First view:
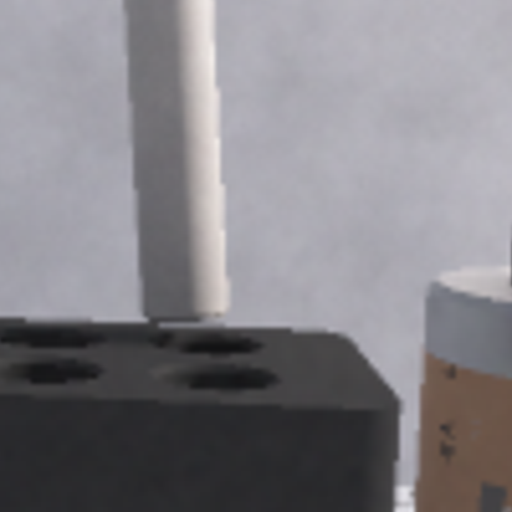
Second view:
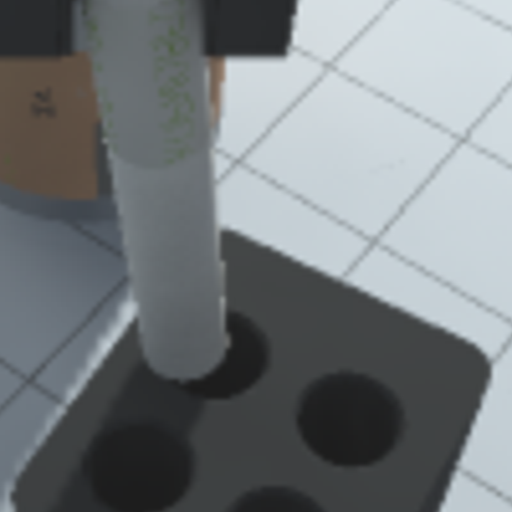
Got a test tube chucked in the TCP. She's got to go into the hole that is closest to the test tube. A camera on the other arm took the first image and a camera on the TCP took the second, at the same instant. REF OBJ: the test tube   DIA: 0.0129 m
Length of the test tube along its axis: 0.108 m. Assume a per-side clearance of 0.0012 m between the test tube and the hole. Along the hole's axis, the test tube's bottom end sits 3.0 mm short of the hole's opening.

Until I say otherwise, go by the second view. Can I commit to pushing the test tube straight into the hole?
Not yet. Swing the test tube's back end 4° right and 4° away from the camera, pivoting on its tip. Shift the test tube 4.9 mm right. Then slide it straight in.
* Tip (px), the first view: (185, 317)
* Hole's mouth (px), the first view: (205, 343)
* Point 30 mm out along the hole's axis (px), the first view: (213, 138)
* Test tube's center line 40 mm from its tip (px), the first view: (170, 49)
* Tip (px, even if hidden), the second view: (184, 346)
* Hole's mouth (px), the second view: (216, 354)
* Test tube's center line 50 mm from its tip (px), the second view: (160, 145)
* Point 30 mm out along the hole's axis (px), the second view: (224, 236)
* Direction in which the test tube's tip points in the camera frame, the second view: [0.08, 0.45, 0.89]
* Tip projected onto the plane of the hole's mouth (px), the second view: (184, 356)
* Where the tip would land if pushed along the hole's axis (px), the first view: (184, 337)
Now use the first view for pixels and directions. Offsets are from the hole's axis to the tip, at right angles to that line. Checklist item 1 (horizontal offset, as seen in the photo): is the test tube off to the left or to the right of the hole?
Left
